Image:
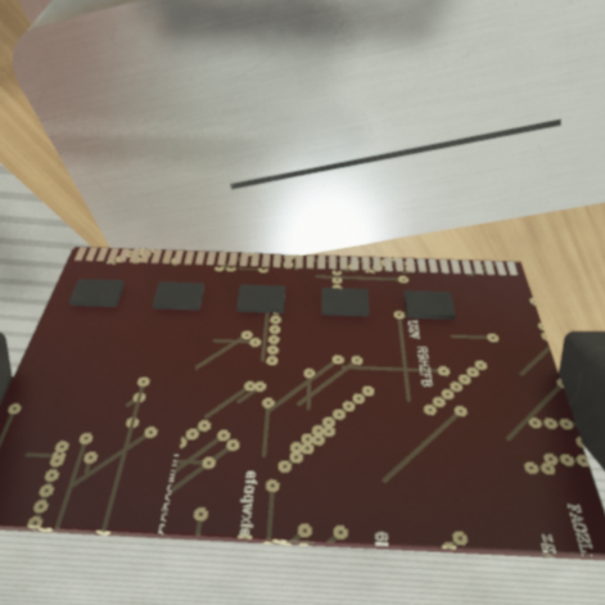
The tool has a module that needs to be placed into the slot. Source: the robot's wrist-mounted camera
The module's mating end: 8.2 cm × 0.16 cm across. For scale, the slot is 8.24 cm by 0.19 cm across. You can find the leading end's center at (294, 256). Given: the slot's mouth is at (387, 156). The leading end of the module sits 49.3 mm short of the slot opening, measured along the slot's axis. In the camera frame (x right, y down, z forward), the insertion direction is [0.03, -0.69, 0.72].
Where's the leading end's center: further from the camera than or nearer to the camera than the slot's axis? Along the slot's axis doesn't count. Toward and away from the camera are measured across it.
nearer

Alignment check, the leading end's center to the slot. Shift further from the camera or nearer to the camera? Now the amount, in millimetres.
further, 11 mm

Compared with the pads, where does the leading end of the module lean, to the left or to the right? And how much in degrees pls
right, 2.9°

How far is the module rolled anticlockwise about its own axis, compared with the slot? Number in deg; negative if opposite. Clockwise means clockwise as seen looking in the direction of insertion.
-13.8

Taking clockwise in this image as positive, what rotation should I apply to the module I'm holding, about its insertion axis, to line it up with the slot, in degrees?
-13.8°

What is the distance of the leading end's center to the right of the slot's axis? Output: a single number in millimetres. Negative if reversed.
-21
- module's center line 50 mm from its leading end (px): (278, 512)
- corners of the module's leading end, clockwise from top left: (83, 246), (510, 260), (508, 266), (85, 252)
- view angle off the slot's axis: 31.7°
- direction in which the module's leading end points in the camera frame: [0.05, -0.70, 0.71]
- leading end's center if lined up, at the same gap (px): (411, 291)
